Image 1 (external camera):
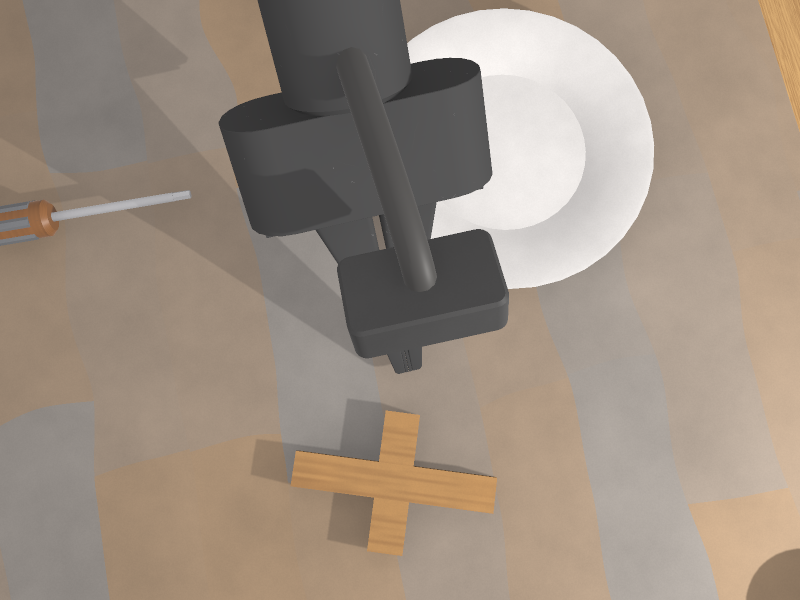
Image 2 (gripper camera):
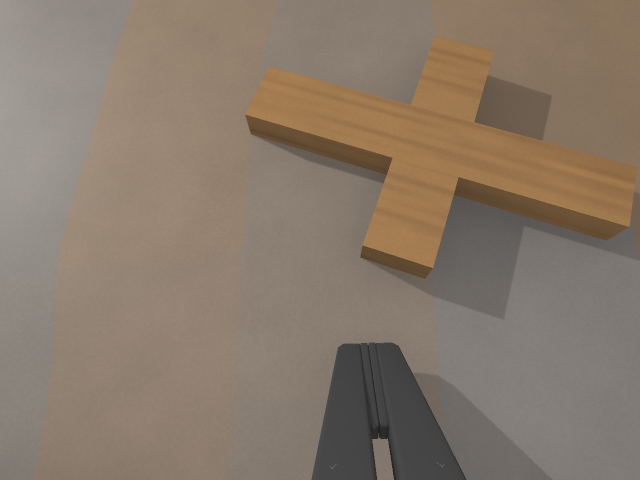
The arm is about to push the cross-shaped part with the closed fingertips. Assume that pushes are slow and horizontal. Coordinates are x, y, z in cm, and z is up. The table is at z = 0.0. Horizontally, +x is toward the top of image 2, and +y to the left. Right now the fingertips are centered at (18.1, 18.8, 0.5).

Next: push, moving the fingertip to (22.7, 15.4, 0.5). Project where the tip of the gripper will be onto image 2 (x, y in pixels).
(473, 191)

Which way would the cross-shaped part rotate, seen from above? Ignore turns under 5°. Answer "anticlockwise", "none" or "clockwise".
anticlockwise
